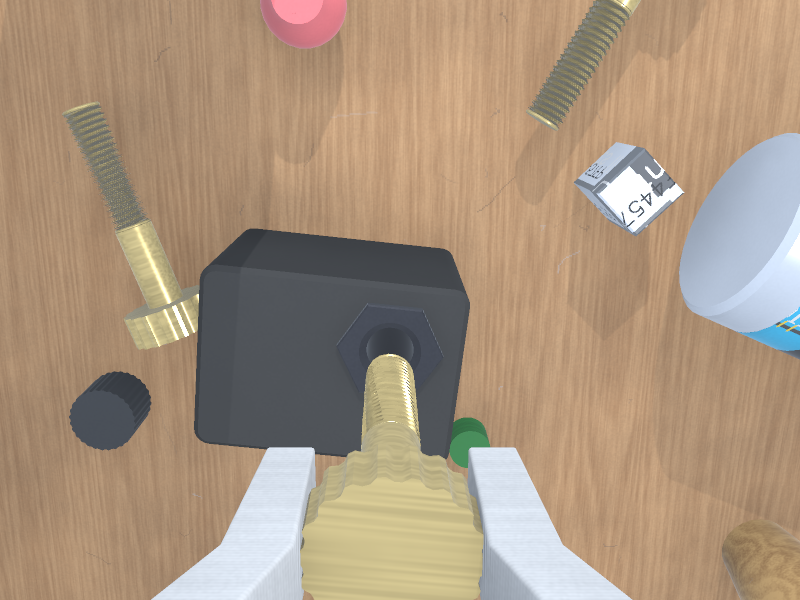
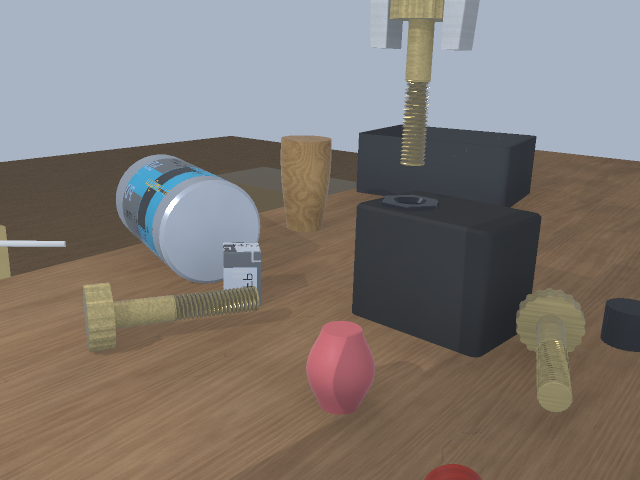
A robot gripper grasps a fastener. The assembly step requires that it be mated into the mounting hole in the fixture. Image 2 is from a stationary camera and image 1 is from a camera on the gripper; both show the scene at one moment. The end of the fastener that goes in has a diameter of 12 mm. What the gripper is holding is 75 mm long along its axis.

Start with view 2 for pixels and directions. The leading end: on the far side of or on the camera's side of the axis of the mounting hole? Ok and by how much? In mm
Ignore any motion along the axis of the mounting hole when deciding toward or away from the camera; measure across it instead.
0 mm
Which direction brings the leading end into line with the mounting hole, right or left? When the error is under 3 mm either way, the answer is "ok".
ok
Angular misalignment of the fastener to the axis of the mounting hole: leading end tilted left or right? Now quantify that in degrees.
0°
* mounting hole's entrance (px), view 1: (390, 352)
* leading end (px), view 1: (389, 375)
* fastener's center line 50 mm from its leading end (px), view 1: (391, 477)
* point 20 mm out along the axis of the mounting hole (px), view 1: (389, 380)
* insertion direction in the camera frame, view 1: [0.00, -0.28, 0.96]
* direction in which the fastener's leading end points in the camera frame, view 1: [-0.01, -0.28, 0.96]
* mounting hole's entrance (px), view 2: (410, 200)
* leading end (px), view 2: (412, 164)
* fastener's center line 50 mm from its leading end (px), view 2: (419, 54)
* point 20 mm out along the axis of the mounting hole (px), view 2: (413, 159)
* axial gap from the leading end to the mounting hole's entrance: 18 mm
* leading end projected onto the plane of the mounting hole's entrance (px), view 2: (409, 200)
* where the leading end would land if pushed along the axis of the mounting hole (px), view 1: (390, 351)
